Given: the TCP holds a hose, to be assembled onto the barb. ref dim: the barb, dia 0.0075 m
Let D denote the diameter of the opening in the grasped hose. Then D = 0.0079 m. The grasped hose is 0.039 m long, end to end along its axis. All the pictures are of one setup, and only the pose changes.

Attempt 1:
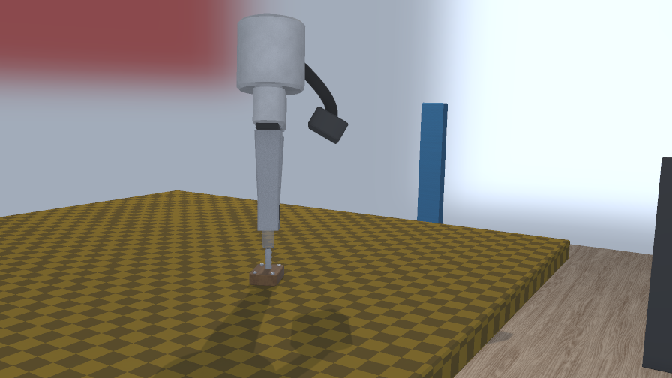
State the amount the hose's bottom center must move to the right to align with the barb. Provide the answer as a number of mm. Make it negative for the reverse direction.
0.0
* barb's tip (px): [268, 248]
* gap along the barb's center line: 1.6 mm

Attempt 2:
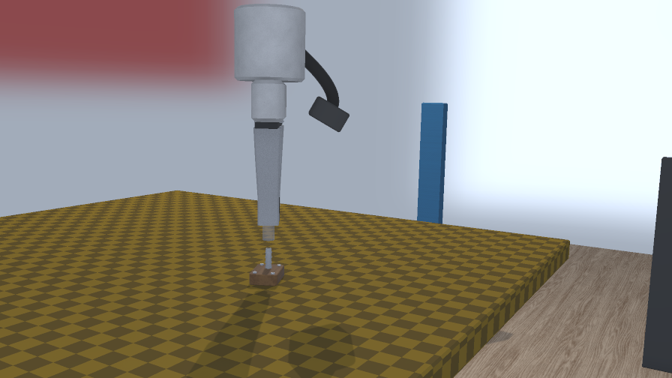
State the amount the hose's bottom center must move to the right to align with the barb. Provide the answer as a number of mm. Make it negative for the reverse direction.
0.0
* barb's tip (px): [268, 248]
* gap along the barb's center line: 9.6 mm

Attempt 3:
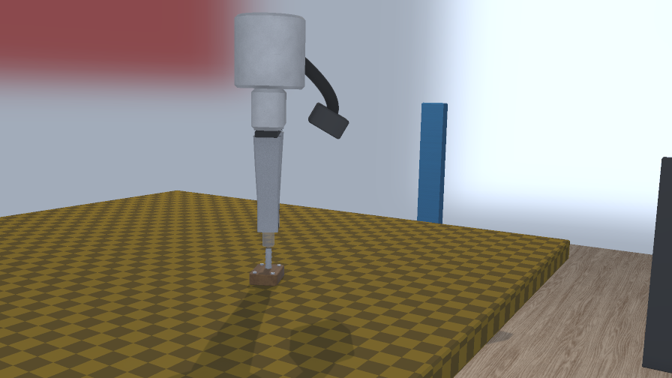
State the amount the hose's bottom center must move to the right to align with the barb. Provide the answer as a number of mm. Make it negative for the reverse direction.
0.4
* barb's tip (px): [268, 248]
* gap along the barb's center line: 1.9 mm

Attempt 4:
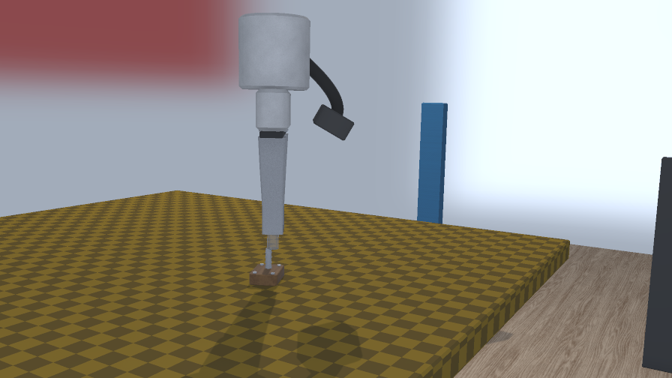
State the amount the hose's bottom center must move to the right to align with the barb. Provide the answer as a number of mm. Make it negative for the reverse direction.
-4.7
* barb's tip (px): [268, 248]
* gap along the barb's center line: 0.8 mm

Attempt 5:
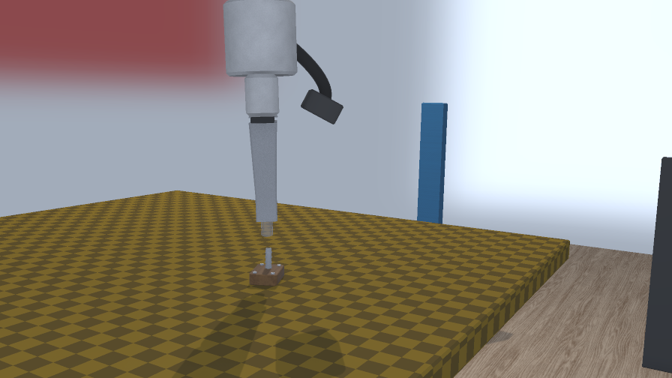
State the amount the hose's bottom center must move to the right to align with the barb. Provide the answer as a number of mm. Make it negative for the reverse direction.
1.7
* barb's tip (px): [268, 248]
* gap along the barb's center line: 15.4 mm

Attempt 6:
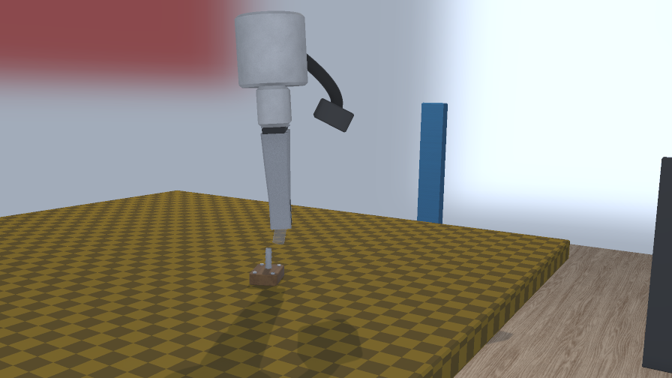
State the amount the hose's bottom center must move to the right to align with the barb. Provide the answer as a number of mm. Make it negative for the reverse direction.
-10.6
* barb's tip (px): [268, 248]
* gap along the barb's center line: 7.0 mm

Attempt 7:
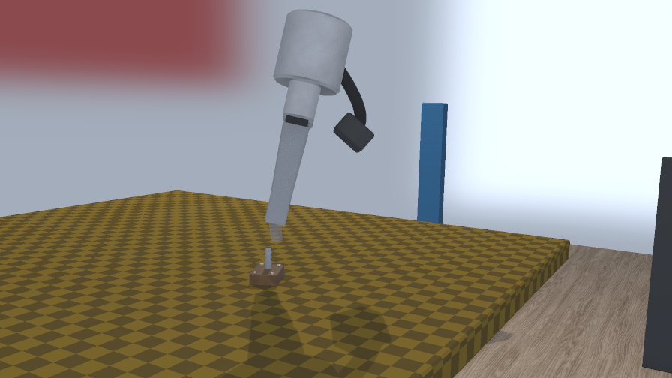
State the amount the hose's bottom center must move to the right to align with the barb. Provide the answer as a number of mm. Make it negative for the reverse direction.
-9.0
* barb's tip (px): [268, 248]
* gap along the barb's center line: 9.9 mm

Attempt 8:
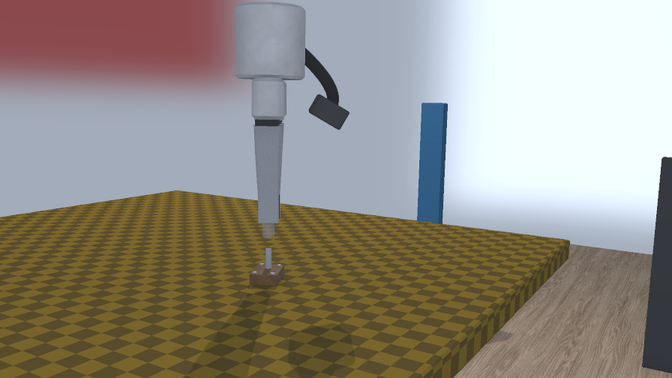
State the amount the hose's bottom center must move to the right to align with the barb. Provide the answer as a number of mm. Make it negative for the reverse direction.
0.2
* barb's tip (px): [268, 248]
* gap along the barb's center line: 12.0 mm
